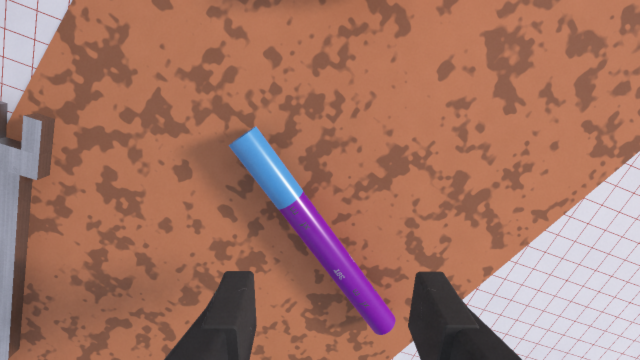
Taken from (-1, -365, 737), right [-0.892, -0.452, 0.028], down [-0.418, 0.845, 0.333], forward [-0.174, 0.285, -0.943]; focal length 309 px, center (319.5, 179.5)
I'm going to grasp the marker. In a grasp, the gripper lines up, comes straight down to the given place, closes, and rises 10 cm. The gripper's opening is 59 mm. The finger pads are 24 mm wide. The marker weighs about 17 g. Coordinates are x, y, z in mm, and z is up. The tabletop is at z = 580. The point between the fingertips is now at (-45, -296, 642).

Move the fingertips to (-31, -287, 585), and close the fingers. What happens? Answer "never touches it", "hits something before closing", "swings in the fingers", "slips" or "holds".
holds

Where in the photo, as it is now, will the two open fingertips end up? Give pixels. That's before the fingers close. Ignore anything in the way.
(243, 230) and (350, 231)
